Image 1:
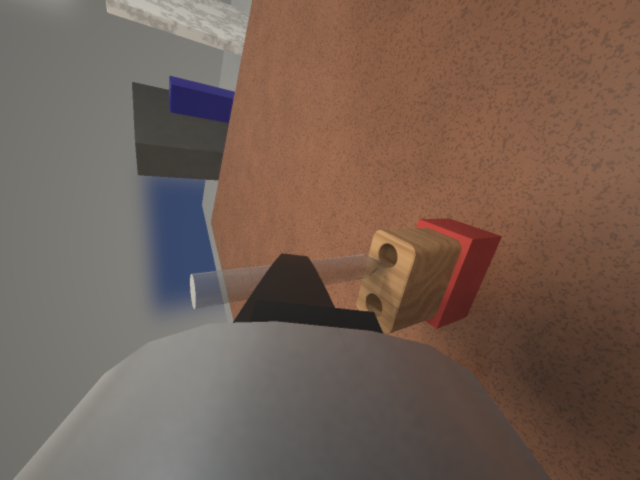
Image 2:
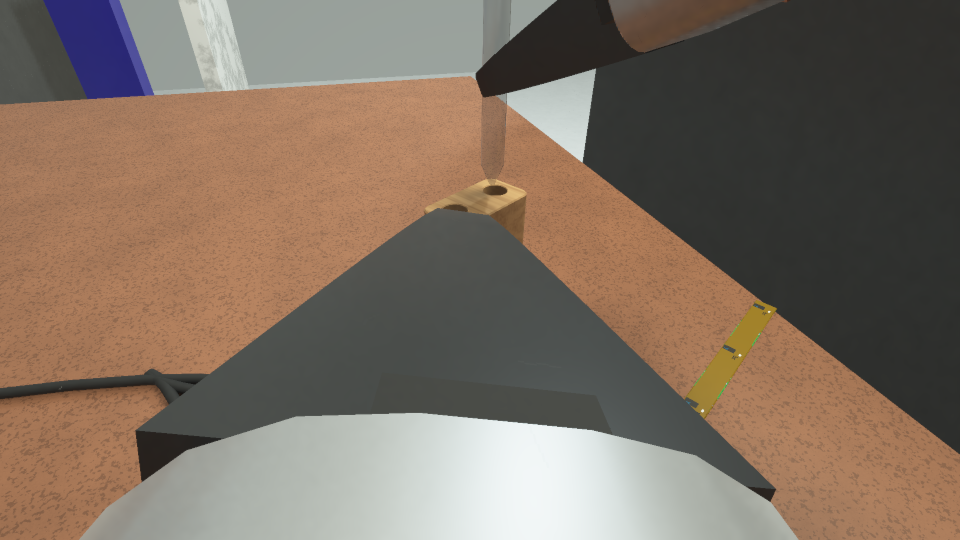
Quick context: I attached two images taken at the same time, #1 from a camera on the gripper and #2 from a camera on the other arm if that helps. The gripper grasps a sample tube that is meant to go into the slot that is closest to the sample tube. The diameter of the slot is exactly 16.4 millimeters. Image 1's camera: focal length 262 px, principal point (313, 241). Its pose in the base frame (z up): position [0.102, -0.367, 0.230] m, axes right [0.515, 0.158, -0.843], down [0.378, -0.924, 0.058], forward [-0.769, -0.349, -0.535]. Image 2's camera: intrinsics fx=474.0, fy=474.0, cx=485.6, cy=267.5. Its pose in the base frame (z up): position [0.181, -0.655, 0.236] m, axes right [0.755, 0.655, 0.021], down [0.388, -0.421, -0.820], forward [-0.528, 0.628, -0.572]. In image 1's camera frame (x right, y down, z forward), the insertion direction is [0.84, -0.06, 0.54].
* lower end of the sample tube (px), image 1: (379, 264)
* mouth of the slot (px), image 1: (387, 255)
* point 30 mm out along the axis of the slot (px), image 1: (352, 260)
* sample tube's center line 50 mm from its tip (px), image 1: (315, 273)
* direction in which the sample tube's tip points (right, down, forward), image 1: [0.84, -0.06, 0.54]
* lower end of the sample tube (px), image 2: (491, 183)
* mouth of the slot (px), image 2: (495, 189)
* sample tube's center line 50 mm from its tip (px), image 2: (494, 106)
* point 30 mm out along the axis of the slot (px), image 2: (496, 146)
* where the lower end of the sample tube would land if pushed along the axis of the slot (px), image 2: (491, 192)
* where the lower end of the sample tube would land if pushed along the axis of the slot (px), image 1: (386, 263)

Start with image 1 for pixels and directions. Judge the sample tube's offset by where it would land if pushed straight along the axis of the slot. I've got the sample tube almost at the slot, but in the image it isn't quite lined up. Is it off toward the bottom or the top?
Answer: bottom

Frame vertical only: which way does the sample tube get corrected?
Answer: Toward the top

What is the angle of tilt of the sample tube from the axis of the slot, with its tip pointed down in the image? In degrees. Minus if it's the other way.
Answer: 0

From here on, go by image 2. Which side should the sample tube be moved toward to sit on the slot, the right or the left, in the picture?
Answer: right

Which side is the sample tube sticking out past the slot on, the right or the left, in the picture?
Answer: left

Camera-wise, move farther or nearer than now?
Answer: Farther

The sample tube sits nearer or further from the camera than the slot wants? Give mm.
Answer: Nearer, 4 mm.
